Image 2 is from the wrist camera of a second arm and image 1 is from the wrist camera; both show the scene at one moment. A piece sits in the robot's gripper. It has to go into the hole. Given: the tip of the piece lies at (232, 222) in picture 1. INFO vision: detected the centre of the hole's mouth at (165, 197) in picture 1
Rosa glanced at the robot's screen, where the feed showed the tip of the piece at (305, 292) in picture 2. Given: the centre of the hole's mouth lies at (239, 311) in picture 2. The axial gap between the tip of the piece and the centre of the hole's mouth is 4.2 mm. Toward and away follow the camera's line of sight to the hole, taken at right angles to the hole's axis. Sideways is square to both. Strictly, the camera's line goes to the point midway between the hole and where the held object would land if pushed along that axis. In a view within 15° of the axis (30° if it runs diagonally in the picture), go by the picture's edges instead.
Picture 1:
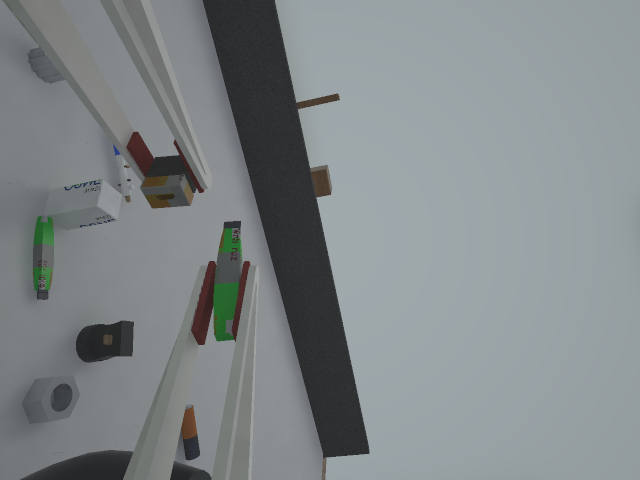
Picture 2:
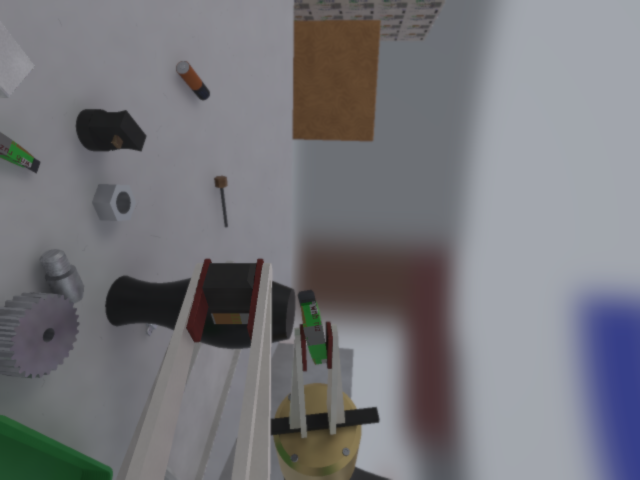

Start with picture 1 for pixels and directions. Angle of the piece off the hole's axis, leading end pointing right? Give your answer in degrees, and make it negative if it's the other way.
-5
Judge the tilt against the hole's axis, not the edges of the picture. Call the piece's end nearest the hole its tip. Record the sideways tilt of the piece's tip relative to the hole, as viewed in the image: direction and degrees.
Left, 5°
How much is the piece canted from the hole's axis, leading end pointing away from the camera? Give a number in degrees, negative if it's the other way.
4
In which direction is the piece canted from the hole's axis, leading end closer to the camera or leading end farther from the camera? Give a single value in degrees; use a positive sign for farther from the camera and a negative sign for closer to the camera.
4
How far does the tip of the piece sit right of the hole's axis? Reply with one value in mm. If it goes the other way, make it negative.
29.8
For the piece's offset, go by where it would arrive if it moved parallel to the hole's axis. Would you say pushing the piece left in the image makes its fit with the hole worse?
No
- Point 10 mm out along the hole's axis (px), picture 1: (158, 213)
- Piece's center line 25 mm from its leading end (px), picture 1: (229, 265)
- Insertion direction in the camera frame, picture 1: [0.00, -0.74, 0.67]
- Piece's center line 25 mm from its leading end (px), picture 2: (312, 325)
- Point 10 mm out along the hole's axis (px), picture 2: (242, 326)
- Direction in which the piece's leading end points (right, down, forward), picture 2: [-0.12, -0.74, -0.66]
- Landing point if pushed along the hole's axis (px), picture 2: (305, 285)
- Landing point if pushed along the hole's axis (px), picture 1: (234, 216)
